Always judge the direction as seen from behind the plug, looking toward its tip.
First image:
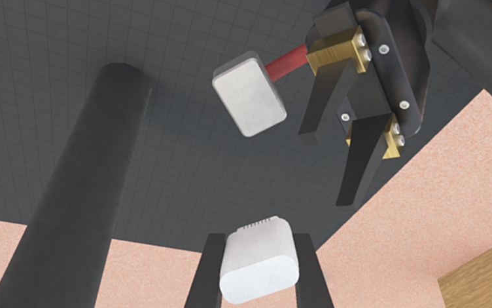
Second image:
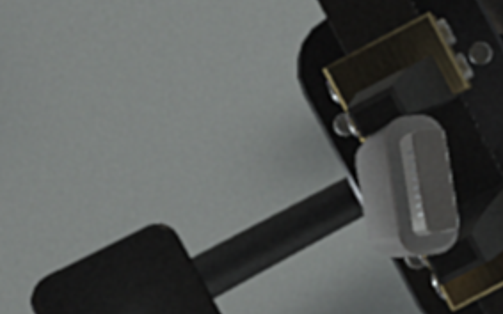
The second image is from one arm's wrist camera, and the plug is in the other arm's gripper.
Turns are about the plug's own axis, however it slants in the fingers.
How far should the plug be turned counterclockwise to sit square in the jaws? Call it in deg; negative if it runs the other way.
-20
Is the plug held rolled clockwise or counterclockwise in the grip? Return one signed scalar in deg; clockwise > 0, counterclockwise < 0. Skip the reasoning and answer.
-20
